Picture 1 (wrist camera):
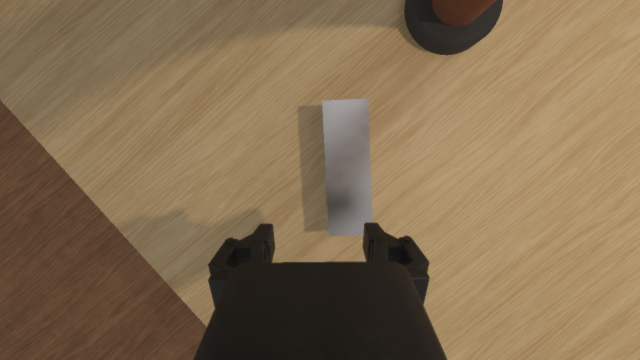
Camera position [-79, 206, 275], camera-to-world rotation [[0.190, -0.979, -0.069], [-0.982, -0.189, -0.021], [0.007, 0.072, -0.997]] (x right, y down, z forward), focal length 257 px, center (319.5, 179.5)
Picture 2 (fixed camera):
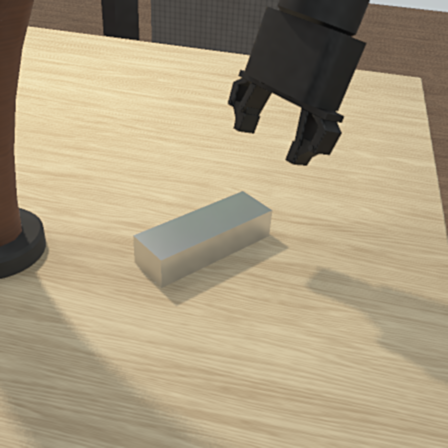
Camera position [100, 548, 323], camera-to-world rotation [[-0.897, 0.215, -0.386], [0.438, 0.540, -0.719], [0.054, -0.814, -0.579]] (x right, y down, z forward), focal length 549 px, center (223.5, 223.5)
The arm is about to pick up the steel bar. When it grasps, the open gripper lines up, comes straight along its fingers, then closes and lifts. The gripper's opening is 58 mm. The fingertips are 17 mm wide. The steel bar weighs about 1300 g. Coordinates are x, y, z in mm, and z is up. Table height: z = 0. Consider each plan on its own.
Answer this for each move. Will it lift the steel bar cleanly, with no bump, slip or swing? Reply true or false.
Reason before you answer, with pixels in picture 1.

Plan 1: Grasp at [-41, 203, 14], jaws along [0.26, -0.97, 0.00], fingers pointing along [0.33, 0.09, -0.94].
Open fingertips: [299, 127] and [357, 122]
Their height above the table: 14 mm
Way in: a finger hits the steel bar at [368, 137].
Answer: false

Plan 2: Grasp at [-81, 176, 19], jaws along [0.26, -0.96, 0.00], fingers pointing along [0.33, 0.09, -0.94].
Open fingertips: [318, 172] and [376, 167]
Their height above the table: 19 mm
Way in: clear.
The fingers overlap it by 16 mm from their tips.
Width at the pads: 43 mm
Once gripped, the pads press on it head-on.
Weight: about 1300 g
Center of mass: [346, 168]
The pads can hold that.
Answer: true

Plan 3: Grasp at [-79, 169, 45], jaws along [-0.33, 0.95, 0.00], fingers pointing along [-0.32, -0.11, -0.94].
Open fingertips: [326, 174] and [390, 165]
Their height above the table: 45 mm
Way in: clear.
Between the pads: nothing. They close 12 mm short of it.
Answer: false

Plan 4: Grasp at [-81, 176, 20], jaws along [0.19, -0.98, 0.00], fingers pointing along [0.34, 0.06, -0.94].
Open fingertips: [318, 169] and [377, 169]
Their height above the table: 20 mm
Way in: clear.
The fingers overlap it by 15 mm from their tips.
Width at the pads: 43 mm
Once gripped, the pads press on it head-on.
Weight: about 1300 g
Center of mass: [346, 168]
The pads can hold that.
Answer: true

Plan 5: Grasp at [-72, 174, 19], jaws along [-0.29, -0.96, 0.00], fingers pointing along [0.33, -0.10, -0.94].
Open fingertips: [325, 147] and [376, 174]
Their height above the table: 19 mm
Way in: a finger hits the steel bar at [324, 147].
Answer: false

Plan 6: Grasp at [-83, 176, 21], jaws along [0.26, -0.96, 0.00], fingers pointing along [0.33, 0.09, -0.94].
Open fingertips: [317, 173] and [376, 168]
Their height above the table: 21 mm
Way in: clear.
The fingers overlap it by 14 mm from their tips.
Width at the pads: 43 mm
Once gripped, the pads press on it head-on.
Weight: about 1300 g
Center of mass: [346, 168]
The pads can hold that.
Answer: true
